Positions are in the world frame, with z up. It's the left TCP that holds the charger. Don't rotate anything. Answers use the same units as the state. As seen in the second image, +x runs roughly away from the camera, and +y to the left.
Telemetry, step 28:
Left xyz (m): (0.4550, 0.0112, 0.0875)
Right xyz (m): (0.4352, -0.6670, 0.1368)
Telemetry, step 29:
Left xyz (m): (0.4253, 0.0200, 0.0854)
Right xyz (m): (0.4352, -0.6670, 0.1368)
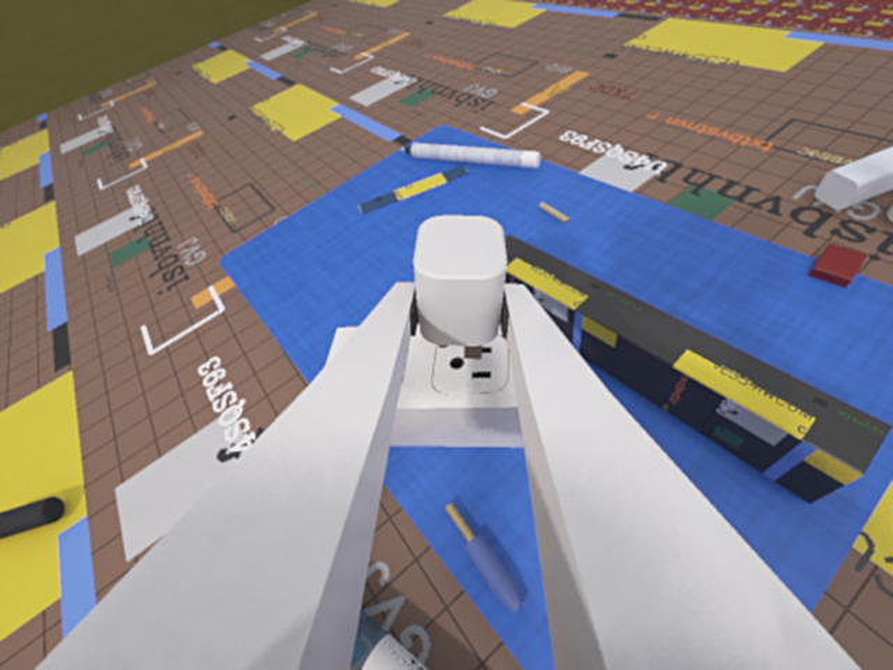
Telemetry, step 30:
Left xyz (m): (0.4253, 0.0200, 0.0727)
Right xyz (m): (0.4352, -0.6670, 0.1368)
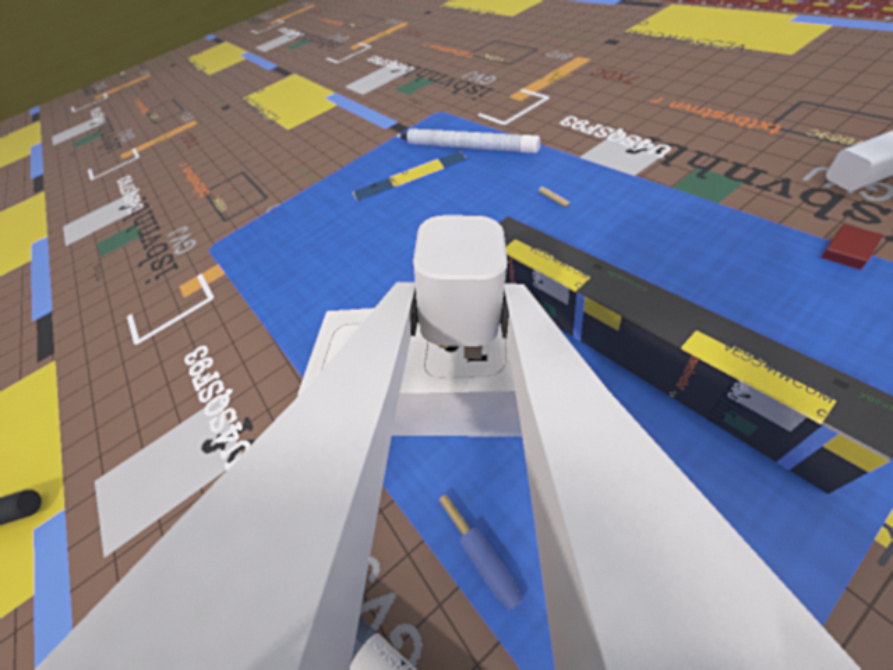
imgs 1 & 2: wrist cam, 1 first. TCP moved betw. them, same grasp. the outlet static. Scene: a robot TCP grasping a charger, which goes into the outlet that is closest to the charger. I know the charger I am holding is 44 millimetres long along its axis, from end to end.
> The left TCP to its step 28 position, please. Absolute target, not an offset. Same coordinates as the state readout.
(0.4550, 0.0112, 0.0875)
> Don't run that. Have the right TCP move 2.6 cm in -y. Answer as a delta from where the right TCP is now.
(0.0000, -0.0260, 0.0000)
